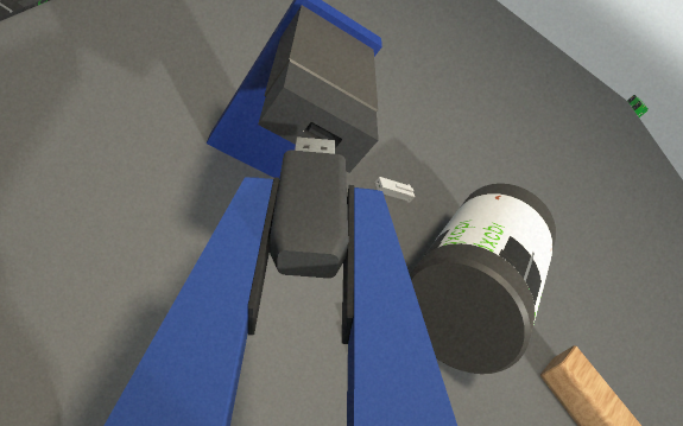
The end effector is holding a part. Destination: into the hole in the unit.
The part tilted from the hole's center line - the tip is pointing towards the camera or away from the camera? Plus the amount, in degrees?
away, 5.6°
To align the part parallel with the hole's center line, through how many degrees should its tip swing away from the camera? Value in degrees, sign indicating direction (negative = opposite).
-5.6
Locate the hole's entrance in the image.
(323, 135)
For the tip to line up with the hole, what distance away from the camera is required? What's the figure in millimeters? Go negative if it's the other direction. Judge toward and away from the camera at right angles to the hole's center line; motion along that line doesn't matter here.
4.0
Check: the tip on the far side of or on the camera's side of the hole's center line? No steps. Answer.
camera's side
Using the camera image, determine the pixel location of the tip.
(315, 144)
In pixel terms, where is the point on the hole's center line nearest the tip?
(321, 155)
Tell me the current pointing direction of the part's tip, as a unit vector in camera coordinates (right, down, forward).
[0.01, -0.49, 0.87]
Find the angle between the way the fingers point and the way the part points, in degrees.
6.2°
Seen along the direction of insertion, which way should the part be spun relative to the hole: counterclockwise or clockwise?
It should be spun clockwise.
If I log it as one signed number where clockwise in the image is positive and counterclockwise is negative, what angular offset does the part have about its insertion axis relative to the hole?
-27.3°
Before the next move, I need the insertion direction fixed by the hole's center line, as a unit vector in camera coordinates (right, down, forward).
[0.04, -0.57, 0.82]
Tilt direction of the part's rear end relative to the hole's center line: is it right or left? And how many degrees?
right, 1.3°
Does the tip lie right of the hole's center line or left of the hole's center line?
left
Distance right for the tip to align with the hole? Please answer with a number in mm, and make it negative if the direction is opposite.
2.3
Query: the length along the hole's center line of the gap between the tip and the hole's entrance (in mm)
10.7 mm
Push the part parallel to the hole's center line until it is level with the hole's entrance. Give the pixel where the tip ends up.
(317, 125)
